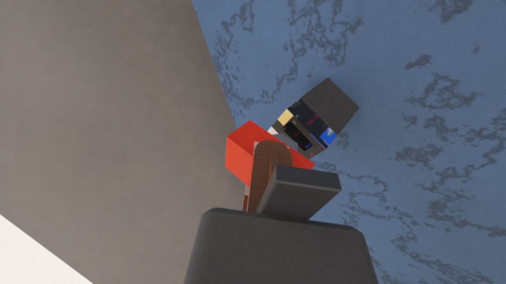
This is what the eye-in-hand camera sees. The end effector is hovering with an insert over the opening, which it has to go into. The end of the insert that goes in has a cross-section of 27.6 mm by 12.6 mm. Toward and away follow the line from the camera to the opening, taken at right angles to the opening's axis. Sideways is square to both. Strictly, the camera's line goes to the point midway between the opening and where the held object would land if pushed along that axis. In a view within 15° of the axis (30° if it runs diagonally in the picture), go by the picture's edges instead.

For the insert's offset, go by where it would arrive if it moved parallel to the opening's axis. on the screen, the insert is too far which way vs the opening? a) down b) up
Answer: b
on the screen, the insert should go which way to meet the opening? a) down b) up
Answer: a
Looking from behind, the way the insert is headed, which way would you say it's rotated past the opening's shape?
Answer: Counterclockwise.
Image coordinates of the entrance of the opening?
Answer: [297, 136]
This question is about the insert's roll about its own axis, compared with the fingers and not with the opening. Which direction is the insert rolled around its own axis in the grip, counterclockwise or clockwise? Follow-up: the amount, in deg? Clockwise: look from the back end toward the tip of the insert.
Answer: clockwise, 1°
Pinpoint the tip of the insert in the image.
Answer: [288, 141]
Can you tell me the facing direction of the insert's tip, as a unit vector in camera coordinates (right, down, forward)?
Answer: [0.64, -0.53, 0.55]
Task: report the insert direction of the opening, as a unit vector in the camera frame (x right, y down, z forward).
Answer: [0.65, -0.51, 0.56]
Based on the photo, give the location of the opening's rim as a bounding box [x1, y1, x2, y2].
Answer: [281, 120, 313, 151]
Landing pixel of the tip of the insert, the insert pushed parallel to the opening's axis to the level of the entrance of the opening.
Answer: [295, 134]
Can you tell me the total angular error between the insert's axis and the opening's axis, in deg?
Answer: 1°
